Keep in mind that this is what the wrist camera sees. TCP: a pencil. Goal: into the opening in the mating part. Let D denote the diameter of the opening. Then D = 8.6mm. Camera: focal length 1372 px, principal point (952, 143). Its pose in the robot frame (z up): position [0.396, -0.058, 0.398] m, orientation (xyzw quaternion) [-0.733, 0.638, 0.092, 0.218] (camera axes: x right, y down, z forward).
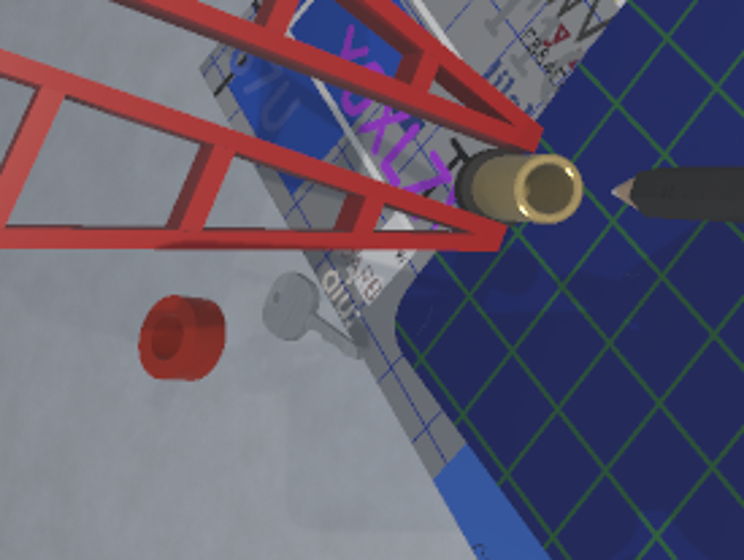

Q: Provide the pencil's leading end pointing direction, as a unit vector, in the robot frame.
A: [0.00, 0.86, -0.50]

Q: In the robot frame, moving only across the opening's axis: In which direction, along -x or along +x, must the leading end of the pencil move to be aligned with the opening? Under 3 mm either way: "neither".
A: neither

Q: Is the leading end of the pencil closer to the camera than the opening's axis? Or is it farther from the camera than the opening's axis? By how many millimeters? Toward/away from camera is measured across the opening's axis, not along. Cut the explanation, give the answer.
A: 4.0 mm farther

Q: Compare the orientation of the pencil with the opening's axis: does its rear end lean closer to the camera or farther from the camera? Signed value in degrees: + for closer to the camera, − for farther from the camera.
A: 0.0

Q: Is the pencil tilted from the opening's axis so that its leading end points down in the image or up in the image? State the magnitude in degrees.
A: 0.0°

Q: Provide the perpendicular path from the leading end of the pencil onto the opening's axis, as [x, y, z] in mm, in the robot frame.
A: [-0.5, 2.0, 3.4]

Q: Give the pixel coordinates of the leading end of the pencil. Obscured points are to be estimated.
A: (614, 191)

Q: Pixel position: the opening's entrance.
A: (550, 188)

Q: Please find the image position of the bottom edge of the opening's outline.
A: (549, 213)

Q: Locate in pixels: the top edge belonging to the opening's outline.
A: (550, 163)

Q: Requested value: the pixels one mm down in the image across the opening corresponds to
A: 5.8

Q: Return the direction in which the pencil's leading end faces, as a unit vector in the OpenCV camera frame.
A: [-0.56, 0.02, 0.82]

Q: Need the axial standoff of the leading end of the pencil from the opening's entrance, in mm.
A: 19.7

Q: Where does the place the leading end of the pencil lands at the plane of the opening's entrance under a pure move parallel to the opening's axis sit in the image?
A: (572, 190)

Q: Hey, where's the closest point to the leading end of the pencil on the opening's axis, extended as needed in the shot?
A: (589, 189)
